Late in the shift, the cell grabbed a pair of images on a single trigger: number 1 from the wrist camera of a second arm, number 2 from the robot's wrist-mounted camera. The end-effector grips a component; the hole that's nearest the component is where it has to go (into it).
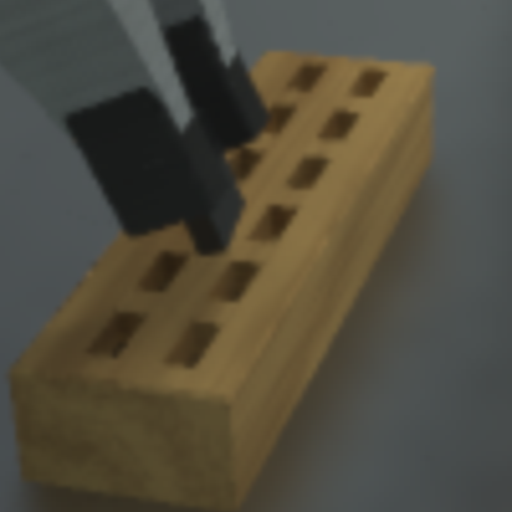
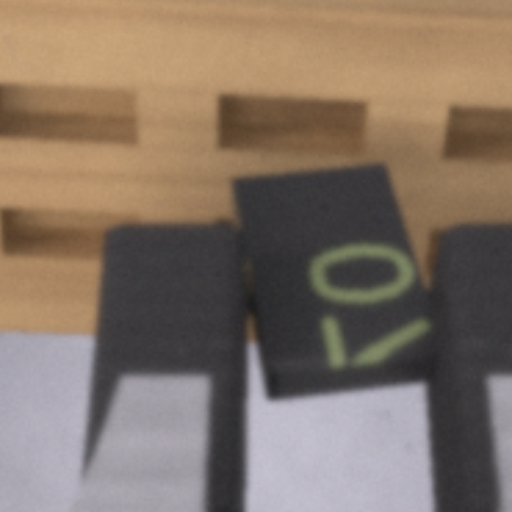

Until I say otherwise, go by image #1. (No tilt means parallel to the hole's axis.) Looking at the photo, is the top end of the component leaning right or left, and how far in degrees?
Left, 18°

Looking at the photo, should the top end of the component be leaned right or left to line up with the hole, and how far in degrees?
Right, 18°

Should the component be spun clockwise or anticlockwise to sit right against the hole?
clockwise

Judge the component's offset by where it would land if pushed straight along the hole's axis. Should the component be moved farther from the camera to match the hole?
Yes

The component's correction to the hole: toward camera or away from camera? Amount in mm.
Away from camera, 0.9 mm.

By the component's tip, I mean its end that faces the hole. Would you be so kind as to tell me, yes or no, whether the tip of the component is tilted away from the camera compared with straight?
Yes

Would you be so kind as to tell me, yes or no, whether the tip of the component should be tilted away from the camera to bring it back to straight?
No

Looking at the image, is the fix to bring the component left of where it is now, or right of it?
The fix is to bring it right.
